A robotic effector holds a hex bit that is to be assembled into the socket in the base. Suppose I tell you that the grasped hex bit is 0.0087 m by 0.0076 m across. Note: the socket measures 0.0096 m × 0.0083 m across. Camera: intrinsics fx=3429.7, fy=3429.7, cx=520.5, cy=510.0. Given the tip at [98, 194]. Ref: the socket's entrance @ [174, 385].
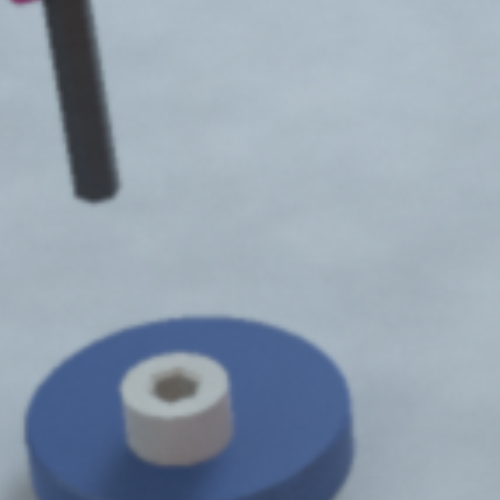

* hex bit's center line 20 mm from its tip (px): [81, 94]
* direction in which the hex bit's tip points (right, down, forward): [0.08, 0.83, 0.55]
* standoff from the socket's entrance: 45.1 mm
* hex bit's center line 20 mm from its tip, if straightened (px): [85, 99]
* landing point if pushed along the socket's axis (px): [124, 394]

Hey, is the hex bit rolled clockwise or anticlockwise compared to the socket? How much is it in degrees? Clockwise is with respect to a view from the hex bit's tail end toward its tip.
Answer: Can't tell exactly from this view: probably between 13 degrees clockwise and 18 degrees anticlockwise. A closer look or another angle would help.

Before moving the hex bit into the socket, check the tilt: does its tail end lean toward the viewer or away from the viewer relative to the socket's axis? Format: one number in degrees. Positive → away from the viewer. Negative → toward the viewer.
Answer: 5

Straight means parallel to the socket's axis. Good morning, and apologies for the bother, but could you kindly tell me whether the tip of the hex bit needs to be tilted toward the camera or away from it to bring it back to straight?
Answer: Away

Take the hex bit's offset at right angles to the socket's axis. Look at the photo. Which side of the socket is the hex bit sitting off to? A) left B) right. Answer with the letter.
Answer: A

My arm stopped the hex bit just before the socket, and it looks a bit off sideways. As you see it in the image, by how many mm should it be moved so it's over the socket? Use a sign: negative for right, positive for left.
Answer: -9.6 mm

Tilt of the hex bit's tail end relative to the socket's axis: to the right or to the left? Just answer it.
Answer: left

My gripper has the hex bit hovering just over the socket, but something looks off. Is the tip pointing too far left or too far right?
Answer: Too far right.
